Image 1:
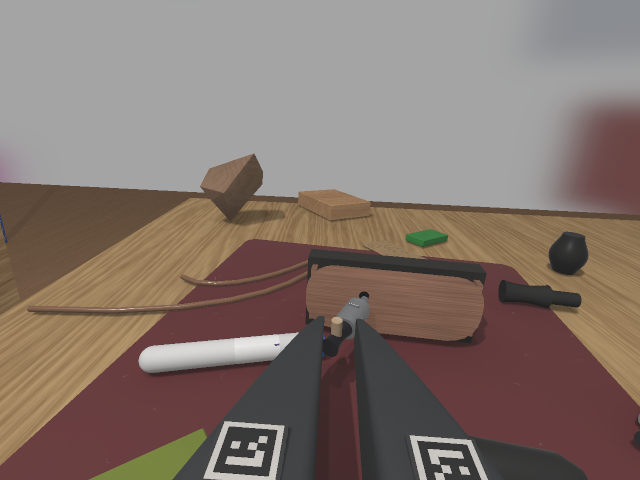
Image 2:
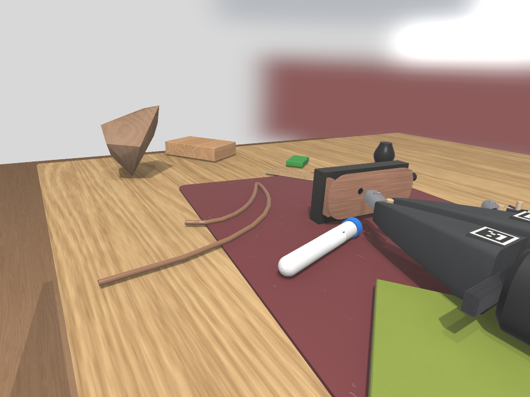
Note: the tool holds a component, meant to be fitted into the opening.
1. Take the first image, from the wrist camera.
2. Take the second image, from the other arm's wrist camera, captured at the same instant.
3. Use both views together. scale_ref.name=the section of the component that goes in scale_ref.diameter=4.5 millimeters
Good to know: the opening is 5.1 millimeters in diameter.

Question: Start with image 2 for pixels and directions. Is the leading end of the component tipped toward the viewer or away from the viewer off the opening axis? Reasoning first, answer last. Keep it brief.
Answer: Leading end at (367, 192)
10 mm back along its center line: (372, 197)
If it were straight, that would be at (376, 196)
The difference has a component of 2.5 px toward the viewer
At about 0.86 px/mm, that's 2.5 / 0.86 = 2.9 mm
Its rear end leans asin(2.9 / 10) = 17° that way, so its leading end points away from the viewer
Answer: Away

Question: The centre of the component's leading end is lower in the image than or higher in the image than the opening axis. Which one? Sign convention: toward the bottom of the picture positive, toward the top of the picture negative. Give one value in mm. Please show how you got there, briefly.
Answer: Leading end at (367, 192), opening at (360, 191)
Gap along the axis ≈ 6.7 mm
Pushed straight in, it lands at (361, 189)
Its miss has a component of 1.7 px toward the top of the picture
Scale that way ≈ 1.24 px/mm
Offset = 1.7 / 1.24 = 1.4 mm
Answer: -1.4
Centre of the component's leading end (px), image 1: (364, 299)
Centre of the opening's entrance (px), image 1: (364, 295)
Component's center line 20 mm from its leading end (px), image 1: (349, 320)
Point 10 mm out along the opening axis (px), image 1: (363, 305)
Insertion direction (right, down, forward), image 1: [0.12, -0.32, 0.94]
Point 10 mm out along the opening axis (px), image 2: (369, 195)
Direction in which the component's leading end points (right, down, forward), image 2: [-0.13, -0.42, 0.90]
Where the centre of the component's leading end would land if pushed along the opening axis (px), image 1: (364, 293)

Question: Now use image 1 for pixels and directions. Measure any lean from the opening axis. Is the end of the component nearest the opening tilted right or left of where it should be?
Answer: right
